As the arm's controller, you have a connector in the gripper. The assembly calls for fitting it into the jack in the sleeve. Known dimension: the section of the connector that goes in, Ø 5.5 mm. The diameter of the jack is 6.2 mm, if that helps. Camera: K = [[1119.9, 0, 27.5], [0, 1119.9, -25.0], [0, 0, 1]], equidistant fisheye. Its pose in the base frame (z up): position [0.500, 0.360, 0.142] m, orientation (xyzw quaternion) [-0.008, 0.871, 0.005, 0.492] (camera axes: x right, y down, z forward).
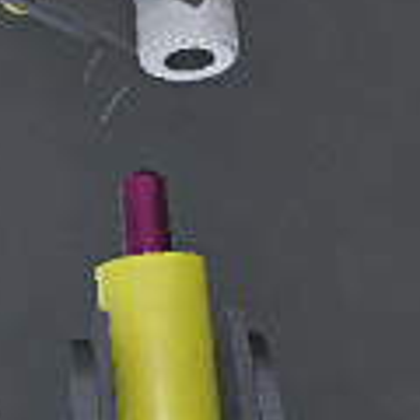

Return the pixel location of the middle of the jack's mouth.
(189, 59)
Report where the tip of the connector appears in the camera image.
(141, 175)
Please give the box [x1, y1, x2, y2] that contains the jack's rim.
[163, 47, 216, 71]
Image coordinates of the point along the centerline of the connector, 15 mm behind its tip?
(153, 299)
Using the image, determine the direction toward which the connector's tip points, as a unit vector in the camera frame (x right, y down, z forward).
[-0.06, -0.89, 0.46]
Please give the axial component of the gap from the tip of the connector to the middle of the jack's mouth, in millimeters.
10.6
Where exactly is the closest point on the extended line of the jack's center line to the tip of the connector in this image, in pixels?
(197, 144)
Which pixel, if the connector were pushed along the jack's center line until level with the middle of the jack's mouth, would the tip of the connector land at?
(136, 94)
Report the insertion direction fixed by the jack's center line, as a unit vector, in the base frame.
[0.47, -0.84, -0.26]
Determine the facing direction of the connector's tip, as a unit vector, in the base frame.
[0.44, -0.88, -0.19]
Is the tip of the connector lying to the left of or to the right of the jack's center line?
Left
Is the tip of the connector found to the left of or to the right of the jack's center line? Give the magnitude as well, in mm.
6.6 mm left
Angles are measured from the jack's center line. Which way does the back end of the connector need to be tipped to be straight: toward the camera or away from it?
The back end needs to be tipped toward the camera.
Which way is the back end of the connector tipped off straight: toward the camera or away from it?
The back end is tipped away from the camera.
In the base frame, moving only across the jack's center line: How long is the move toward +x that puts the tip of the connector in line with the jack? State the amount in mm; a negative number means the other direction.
-9.3
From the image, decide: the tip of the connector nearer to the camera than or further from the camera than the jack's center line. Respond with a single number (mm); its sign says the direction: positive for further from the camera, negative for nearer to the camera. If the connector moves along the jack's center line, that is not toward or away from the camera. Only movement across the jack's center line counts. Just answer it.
8.2
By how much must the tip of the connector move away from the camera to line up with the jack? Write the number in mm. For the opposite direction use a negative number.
-8.2
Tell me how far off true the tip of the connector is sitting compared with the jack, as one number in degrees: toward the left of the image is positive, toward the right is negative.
2°
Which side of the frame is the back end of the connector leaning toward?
Right
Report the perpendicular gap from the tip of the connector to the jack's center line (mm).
10.5
